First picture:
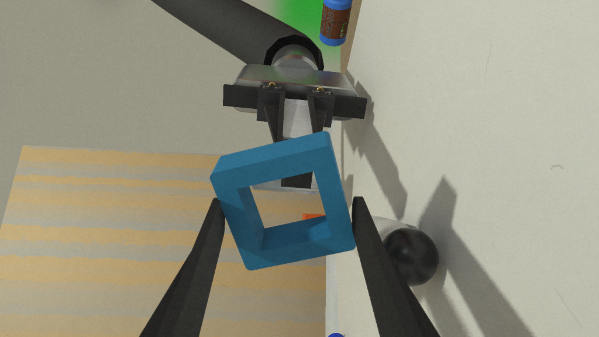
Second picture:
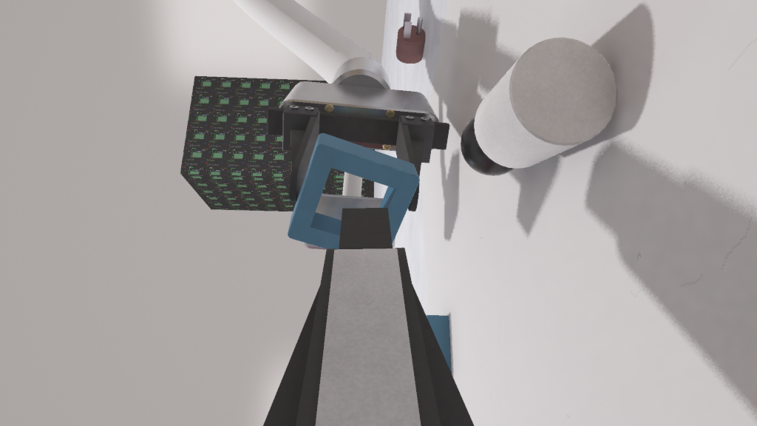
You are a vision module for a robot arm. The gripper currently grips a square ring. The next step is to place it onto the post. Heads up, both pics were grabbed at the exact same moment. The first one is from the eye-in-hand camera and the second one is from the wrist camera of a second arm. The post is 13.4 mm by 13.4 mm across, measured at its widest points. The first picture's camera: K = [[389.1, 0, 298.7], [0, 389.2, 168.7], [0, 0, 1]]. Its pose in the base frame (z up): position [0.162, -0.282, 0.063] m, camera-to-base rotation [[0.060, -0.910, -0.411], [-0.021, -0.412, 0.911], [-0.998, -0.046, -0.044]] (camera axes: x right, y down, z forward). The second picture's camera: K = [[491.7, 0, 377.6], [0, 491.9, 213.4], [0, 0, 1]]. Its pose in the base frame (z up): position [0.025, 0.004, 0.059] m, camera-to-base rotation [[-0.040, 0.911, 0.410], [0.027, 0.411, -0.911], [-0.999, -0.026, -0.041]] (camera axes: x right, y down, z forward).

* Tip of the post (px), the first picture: (297, 175)
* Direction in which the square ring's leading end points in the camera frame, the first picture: [0.02, -0.42, 0.91]
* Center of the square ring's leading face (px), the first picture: (287, 192)
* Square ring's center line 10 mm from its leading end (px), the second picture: (352, 197)
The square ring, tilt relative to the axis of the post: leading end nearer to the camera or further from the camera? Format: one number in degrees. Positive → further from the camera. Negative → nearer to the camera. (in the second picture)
+1
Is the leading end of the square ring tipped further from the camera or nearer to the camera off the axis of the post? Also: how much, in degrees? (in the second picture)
Further, 1°
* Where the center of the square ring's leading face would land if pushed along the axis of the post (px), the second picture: (350, 247)
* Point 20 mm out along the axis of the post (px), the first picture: (298, 198)
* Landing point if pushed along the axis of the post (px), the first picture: (288, 159)
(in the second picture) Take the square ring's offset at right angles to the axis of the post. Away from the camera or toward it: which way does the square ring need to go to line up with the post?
toward
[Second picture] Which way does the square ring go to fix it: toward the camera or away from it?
Toward the camera, 7.4 mm.
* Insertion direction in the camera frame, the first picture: [-0.02, -0.41, 0.91]
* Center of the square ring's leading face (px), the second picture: (352, 208)
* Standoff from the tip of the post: 30.0 mm
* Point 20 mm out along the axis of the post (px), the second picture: (365, 200)
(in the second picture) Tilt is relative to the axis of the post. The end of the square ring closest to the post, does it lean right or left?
It leans right.
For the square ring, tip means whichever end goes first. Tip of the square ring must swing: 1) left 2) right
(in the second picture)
1
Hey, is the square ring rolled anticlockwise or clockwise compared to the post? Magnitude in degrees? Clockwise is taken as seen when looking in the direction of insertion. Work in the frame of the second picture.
Anticlockwise, 21°
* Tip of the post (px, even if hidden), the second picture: (365, 225)
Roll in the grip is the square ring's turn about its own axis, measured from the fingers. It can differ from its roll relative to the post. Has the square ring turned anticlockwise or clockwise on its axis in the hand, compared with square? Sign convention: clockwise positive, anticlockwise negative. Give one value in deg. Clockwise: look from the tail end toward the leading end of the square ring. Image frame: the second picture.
-15
